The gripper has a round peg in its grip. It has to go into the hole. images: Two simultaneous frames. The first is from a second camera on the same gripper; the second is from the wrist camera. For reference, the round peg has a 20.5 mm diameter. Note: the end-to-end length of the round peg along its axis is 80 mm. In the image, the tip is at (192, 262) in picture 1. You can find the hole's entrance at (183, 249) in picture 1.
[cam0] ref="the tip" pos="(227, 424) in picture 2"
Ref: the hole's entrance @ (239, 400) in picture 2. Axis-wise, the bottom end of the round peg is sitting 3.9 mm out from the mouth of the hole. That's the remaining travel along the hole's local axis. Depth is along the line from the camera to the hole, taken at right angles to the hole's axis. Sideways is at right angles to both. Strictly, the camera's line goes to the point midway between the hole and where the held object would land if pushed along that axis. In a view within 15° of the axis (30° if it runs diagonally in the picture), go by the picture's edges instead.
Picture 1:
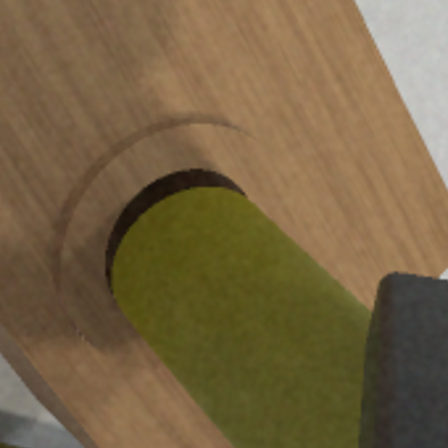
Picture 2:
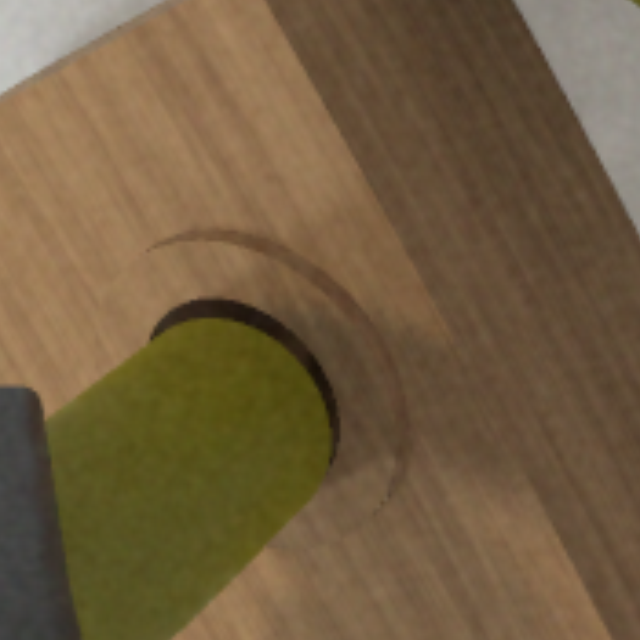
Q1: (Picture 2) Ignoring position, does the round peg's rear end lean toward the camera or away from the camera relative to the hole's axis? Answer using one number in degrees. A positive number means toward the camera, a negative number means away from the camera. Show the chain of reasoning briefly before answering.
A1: If it were straight, the round peg would be seen about 45° from end-on
It's seen about 36° from end-on
Its rear end leans 45 - 36 = 9° toward the camera, so its tip points away from the camera
Final answer: +9

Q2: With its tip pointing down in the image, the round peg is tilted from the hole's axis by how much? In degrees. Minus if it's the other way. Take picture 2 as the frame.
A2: +1

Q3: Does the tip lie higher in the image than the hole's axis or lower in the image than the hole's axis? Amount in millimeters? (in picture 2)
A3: 0.9 mm lower
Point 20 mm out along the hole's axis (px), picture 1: (277, 313)
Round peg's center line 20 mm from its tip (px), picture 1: (275, 350)
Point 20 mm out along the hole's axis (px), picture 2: (118, 511)
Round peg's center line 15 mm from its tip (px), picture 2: (148, 493)
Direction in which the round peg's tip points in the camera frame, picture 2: [0.58, -0.26, 0.77]
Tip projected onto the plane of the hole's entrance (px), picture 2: (249, 403)
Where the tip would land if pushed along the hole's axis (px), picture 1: (175, 250)
